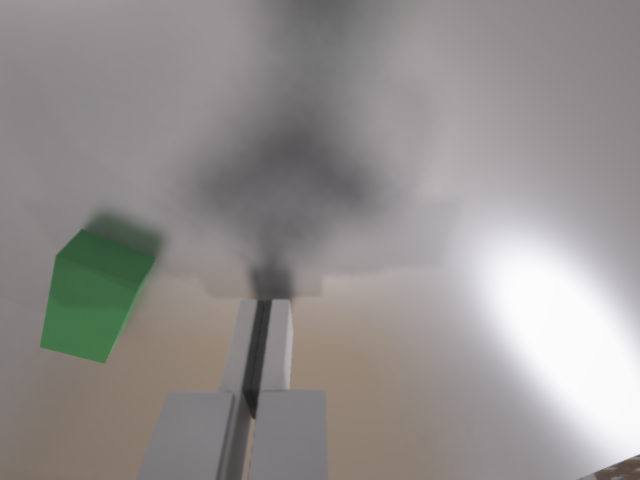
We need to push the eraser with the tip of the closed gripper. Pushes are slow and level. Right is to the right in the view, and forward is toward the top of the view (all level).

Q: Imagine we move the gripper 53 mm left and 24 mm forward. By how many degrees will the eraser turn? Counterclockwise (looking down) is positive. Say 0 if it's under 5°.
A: 44
